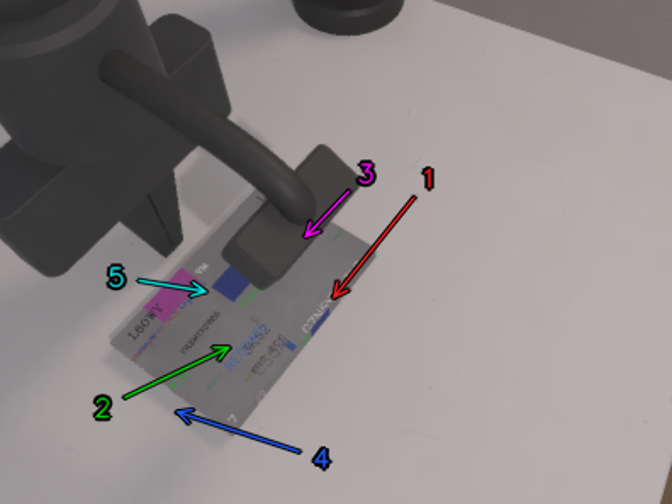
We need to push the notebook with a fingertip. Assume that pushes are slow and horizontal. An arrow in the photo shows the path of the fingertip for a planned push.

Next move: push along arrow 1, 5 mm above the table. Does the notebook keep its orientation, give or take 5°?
No
